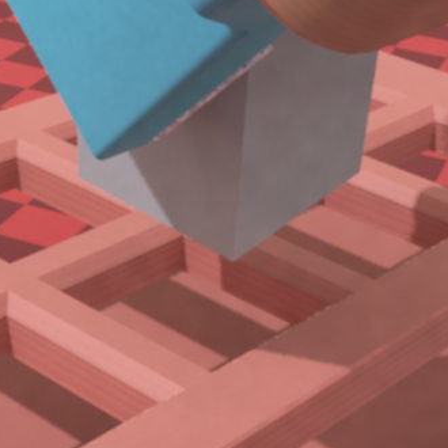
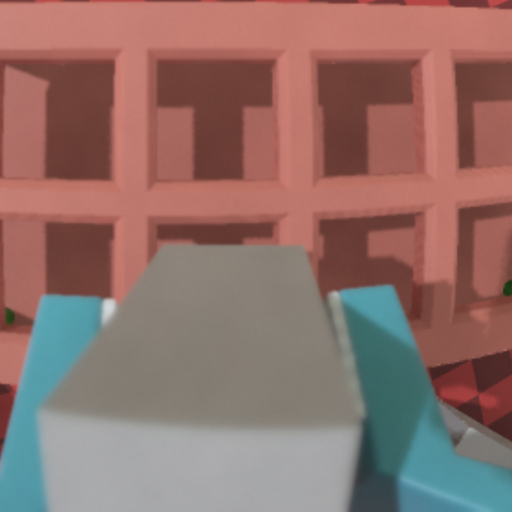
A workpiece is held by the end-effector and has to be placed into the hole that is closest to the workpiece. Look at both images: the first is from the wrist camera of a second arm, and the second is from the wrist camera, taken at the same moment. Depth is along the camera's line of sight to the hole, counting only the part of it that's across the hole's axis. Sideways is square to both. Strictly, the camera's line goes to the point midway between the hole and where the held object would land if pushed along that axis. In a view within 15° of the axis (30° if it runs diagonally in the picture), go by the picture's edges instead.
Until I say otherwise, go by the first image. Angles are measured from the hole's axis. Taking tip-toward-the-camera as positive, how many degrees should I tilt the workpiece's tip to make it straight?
10 degrees
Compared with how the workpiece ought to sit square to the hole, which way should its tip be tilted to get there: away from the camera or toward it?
Toward it
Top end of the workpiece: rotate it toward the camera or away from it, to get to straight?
Away
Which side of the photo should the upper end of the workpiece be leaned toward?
The right.
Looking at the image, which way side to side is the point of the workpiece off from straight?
Right
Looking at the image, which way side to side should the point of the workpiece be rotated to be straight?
Left
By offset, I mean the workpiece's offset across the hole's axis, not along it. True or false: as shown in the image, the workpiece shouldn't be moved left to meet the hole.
False
